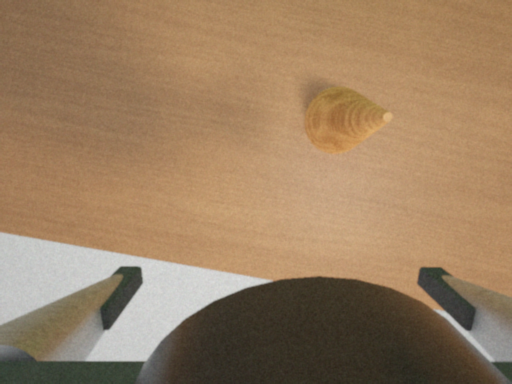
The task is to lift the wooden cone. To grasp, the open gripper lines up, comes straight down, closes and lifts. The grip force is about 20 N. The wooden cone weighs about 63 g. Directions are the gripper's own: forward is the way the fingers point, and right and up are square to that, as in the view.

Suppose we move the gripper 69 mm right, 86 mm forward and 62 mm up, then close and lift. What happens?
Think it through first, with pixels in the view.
Open fingertips: (295, 116) and (458, 117)
Their height above the table: 80 mm
Way in: clear.
The fingers overlap it by 18 mm from their tips.
Width at the pads: 14 mm
Once gripped, the pads press on it about 15° from head-on.
Weight: about 63 g
Center of mass: (346, 120), 1 mm horizontally from the middle of where it's gripped
The pads can hold that.
Answer: It's held firmly, and lifts cleanly.

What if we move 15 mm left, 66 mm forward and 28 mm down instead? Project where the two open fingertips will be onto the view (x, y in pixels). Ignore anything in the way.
(165, 259) and (327, 259)

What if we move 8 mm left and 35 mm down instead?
(132, 350) and (385, 350)

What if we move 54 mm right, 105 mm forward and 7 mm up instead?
(269, 192) and (406, 193)

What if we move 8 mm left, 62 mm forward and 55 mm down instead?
(178, 298) and (337, 298)
